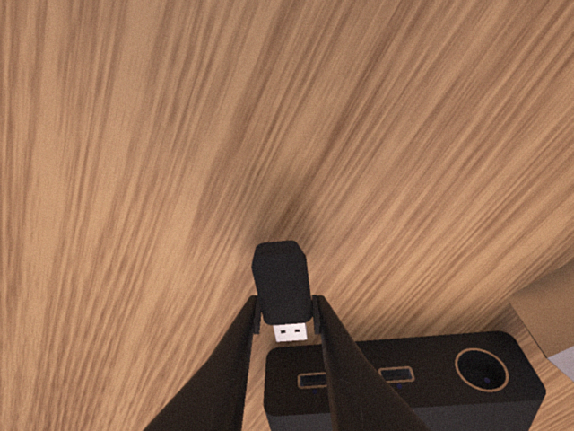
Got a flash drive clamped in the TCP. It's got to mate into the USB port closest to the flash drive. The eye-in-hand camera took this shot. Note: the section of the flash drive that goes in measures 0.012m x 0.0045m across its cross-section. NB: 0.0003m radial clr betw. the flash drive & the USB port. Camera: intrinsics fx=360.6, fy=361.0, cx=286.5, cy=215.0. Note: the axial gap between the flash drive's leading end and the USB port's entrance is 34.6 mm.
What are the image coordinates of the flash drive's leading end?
[291, 336]
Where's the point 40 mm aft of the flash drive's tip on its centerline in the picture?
[277, 256]
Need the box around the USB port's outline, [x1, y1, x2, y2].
[299, 373, 329, 386]
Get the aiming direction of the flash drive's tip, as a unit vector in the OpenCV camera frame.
[0.12, 0.83, 0.55]
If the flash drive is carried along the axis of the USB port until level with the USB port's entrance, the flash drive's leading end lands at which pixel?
[301, 386]
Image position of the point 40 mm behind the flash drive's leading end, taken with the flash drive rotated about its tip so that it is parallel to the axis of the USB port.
[277, 256]
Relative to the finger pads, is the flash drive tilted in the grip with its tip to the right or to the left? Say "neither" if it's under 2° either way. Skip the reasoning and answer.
right
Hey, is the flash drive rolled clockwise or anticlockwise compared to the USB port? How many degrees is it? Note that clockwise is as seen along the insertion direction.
0°
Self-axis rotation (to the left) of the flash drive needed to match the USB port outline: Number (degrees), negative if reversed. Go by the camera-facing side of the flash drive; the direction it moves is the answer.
0
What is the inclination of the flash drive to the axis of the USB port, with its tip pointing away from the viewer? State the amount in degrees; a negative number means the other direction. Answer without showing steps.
0
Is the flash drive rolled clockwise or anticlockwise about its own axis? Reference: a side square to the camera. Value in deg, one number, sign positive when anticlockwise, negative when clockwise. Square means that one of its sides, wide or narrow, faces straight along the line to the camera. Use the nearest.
-8
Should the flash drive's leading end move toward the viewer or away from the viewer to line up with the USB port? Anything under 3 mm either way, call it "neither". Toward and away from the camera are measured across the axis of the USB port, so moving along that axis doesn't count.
neither
